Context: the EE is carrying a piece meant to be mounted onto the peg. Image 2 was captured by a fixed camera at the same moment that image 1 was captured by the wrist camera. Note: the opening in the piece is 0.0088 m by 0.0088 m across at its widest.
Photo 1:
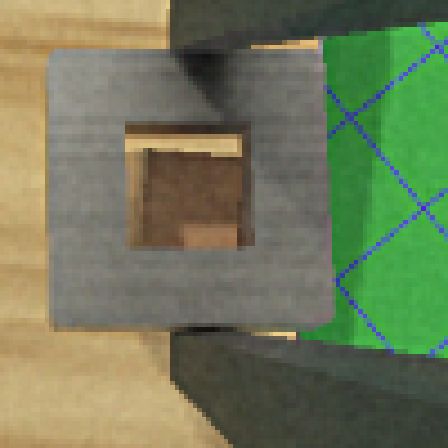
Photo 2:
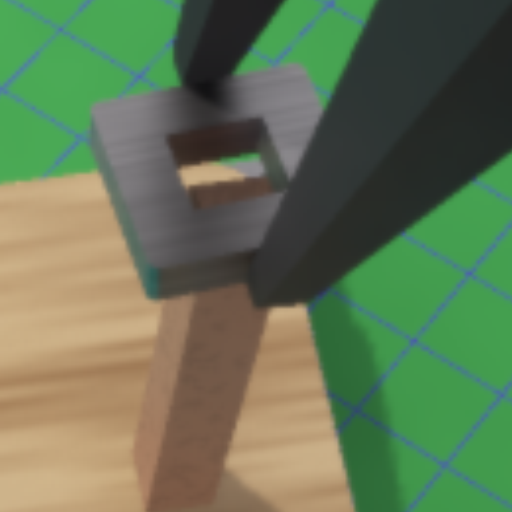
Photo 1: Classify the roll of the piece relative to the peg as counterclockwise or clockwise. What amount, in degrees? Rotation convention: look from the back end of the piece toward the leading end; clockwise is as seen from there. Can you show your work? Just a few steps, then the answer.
Across its leading end, its midline runs from [45, 196] to [315, 196]
Matched to the peg, that would run from [45, 185] to [315, 207]
So it's rolled about 5° counterclockwise
Final answer: 5° counterclockwise
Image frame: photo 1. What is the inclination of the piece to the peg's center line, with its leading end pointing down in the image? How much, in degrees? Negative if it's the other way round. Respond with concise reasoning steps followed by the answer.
Leading end at [180, 196]
10 mm back along its center line: [202, 169]
If it were straight, that would be at [202, 196]
The difference has a component of 27.4 px up in the image
At about 15.08 px/mm, that's 27.4 / 15.08 = 1.8 mm
Its back end leans asin(1.8 / 10) = 10° that way, so its leading end points down in the image
Final answer: 10
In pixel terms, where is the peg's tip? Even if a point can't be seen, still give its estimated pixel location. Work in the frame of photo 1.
[195, 204]
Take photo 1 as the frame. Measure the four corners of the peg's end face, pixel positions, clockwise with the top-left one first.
[154, 155], [243, 163], [236, 252], [147, 245]
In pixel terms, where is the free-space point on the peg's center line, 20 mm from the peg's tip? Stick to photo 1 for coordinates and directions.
[244, 206]
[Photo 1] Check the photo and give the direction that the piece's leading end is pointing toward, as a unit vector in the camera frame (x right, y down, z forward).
[-0.05, 0.19, 0.98]
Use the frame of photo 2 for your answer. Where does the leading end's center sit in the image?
[224, 198]
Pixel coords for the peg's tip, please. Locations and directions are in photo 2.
[238, 213]
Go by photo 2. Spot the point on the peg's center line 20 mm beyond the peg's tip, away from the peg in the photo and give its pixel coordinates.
[273, 72]
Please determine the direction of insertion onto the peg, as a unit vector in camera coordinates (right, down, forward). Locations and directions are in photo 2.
[-0.02, 0.32, 0.95]
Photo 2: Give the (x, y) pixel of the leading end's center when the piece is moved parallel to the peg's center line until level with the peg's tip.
[221, 211]
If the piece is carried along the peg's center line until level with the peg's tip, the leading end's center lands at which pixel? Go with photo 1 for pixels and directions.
[177, 196]
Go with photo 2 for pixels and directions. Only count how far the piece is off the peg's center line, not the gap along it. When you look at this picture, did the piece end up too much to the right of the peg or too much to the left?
left
